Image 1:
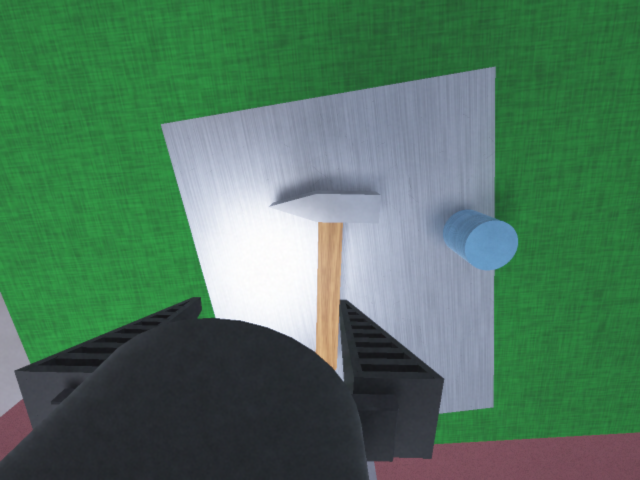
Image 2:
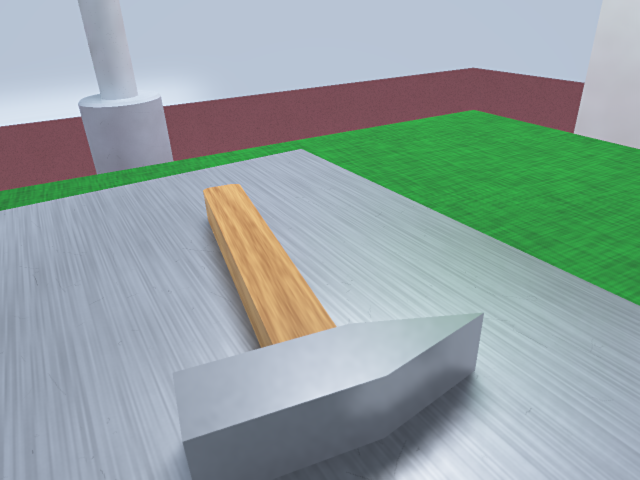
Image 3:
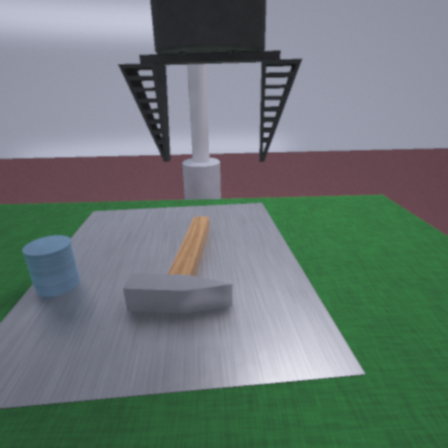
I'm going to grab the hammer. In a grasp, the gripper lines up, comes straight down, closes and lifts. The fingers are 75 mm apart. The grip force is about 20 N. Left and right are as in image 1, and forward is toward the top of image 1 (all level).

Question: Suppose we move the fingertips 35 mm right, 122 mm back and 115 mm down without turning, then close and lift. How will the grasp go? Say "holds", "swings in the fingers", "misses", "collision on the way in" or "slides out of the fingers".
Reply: swings in the fingers

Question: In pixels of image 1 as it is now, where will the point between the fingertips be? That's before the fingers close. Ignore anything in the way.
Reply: [328, 357]

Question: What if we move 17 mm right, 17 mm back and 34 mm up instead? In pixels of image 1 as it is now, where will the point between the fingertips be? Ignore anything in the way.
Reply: [297, 374]

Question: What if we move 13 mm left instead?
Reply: [247, 304]

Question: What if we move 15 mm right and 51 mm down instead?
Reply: [303, 269]

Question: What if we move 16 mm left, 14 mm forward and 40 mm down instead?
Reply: [254, 255]

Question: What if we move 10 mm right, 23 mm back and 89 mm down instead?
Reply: [300, 278]

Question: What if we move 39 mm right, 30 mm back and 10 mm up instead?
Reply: [341, 363]

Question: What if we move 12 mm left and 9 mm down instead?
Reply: [251, 297]
